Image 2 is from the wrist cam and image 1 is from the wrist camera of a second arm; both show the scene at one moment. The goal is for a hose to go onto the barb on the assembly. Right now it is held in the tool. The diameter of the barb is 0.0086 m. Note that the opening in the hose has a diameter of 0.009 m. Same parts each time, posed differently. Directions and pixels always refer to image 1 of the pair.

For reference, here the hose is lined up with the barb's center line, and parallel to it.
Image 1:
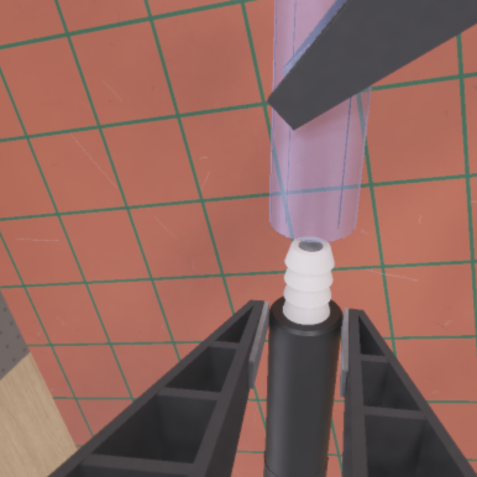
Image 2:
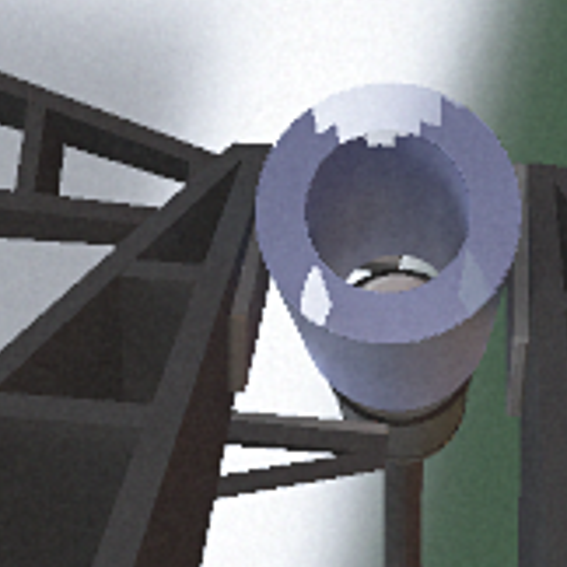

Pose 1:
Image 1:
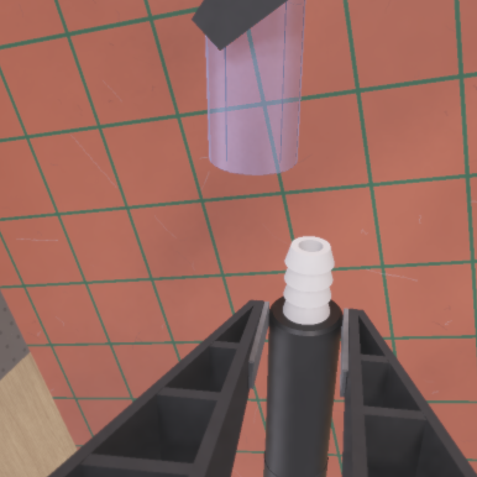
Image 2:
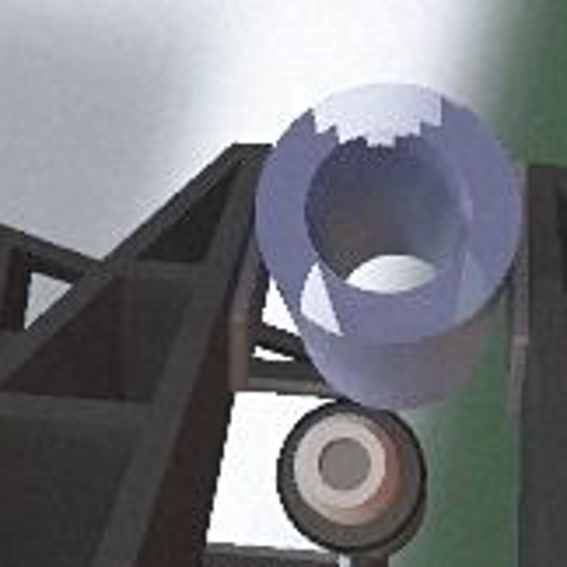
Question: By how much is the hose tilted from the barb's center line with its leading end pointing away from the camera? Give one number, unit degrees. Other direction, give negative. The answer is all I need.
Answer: 0
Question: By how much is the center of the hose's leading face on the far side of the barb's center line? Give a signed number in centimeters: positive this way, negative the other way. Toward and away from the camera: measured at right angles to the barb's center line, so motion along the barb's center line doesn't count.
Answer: 0.45

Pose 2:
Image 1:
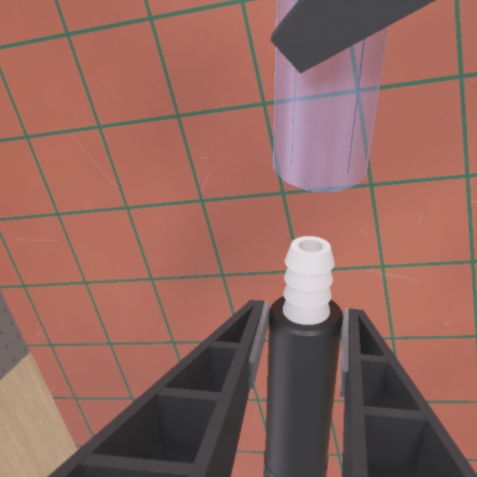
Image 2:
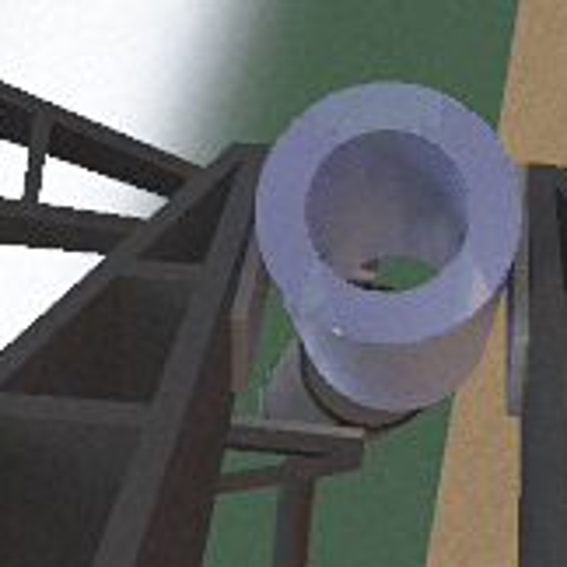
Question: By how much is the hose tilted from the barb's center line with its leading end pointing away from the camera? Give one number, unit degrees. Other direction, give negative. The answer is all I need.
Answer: 10
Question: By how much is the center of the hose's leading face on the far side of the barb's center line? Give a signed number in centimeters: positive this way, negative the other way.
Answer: -0.22

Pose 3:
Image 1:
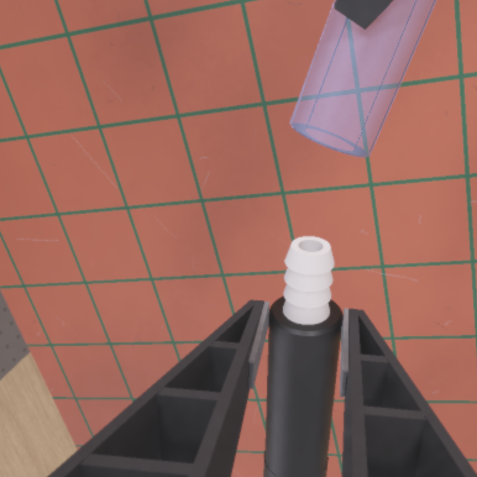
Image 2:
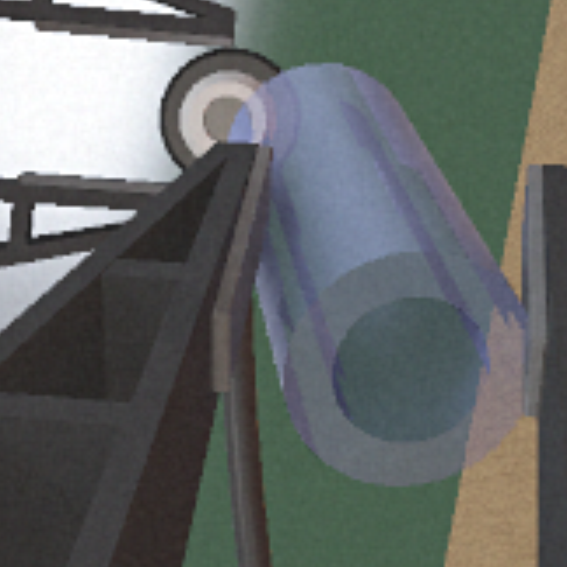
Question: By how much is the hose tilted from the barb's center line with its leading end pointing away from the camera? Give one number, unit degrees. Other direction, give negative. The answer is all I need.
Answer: -7
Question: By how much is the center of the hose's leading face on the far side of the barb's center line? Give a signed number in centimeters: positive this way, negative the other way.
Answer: 0.74

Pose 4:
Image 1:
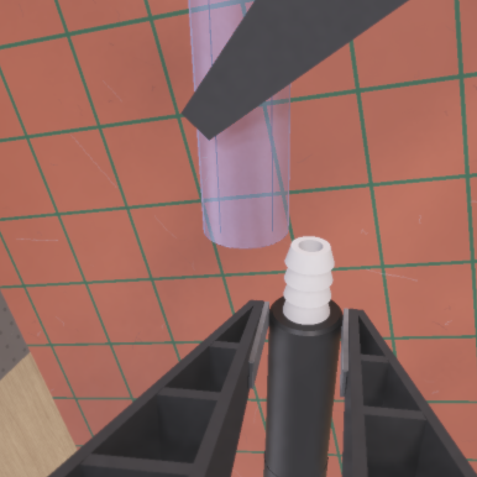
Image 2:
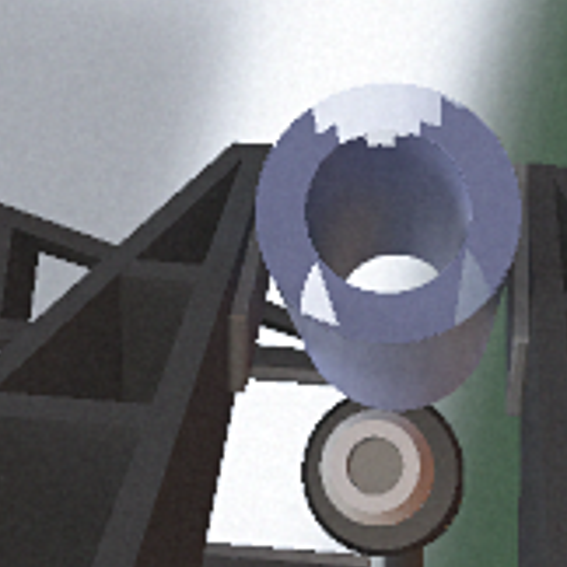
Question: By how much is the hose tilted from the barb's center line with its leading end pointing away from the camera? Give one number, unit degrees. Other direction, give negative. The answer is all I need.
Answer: -1
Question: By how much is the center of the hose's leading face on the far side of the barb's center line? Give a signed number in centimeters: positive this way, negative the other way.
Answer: 0.19
